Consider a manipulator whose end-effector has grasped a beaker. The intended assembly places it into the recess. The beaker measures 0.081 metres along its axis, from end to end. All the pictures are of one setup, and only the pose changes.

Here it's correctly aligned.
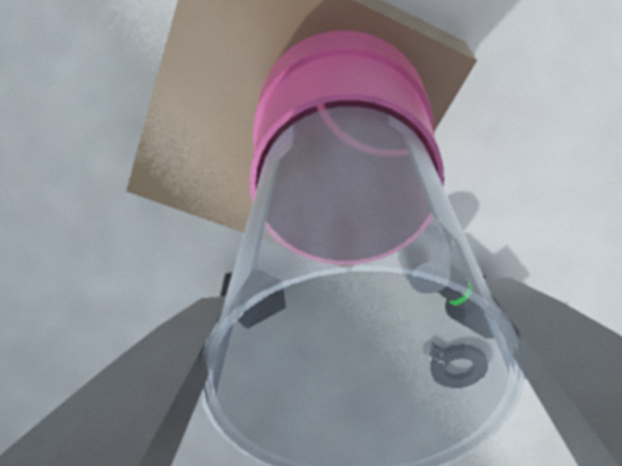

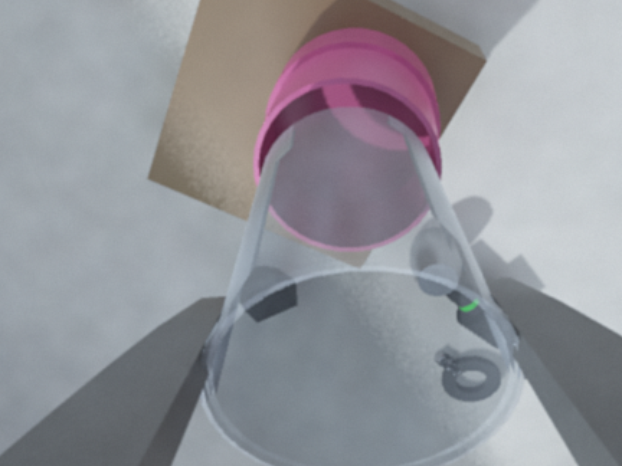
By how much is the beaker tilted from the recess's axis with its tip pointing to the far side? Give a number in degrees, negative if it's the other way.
-3
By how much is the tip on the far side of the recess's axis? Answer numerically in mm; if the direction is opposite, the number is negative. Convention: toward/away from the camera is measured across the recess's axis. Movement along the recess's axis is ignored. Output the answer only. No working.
1.5
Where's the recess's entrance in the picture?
(346, 172)
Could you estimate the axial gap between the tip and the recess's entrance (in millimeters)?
8.5 mm

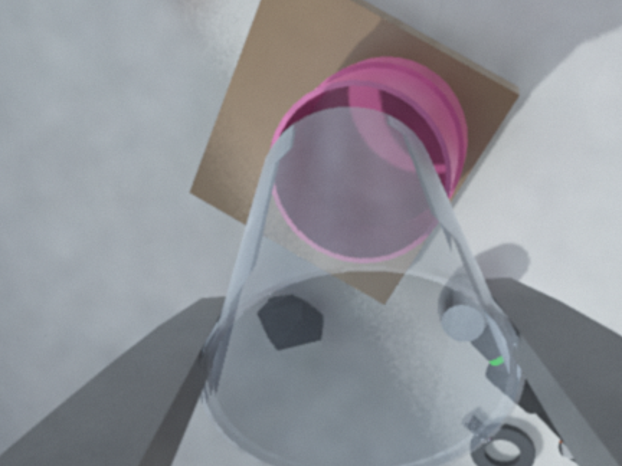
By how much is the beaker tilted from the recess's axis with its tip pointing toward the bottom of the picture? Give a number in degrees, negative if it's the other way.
-13
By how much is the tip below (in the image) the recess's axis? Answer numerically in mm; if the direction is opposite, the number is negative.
1.3
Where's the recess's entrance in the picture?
(356, 177)
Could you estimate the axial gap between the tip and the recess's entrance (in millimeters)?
9.4 mm

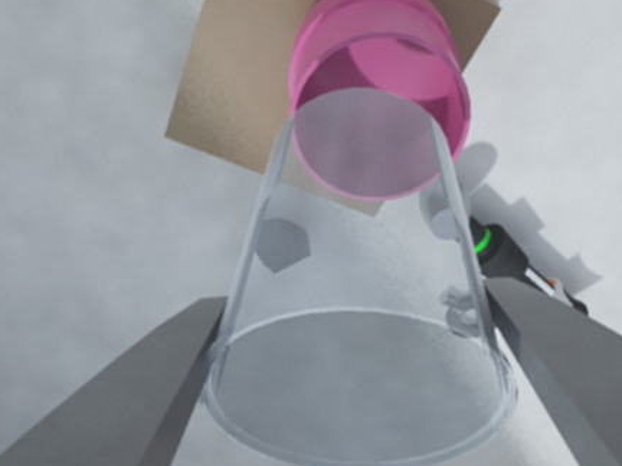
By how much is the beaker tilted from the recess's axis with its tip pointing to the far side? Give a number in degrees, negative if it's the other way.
-6
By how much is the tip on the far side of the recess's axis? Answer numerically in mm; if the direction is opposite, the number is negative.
0.5
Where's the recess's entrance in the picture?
(379, 125)
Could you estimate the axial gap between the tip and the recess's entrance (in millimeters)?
26.1 mm

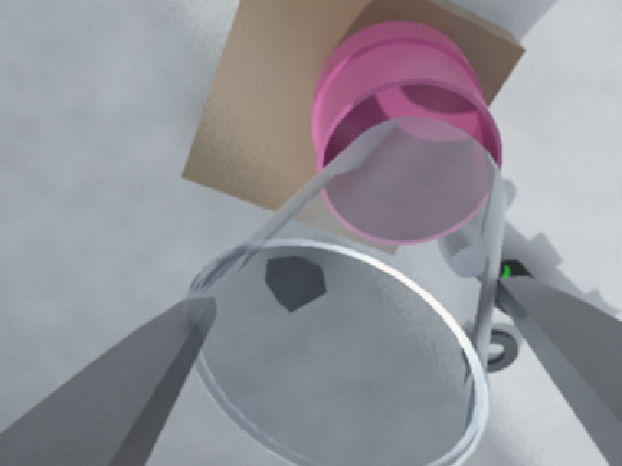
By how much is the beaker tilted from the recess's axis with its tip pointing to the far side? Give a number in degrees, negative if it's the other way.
10
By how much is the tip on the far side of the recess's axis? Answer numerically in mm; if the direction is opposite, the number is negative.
2.7
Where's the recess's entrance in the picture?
(409, 170)
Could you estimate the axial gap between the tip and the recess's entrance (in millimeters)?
15.7 mm

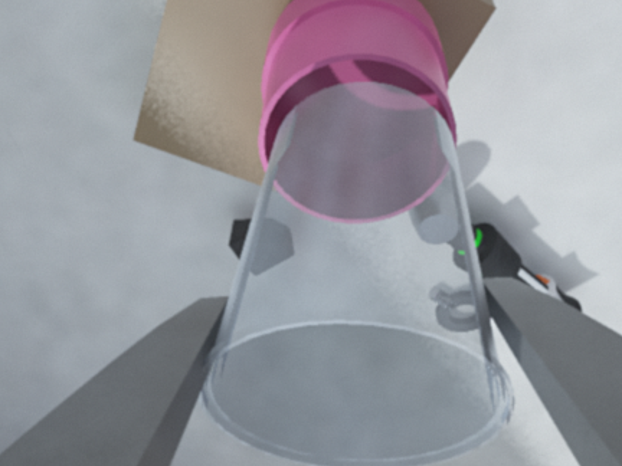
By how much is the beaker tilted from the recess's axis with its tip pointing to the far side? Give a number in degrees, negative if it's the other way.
-4
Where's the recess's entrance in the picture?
(357, 148)
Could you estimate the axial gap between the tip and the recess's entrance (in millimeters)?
7.1 mm
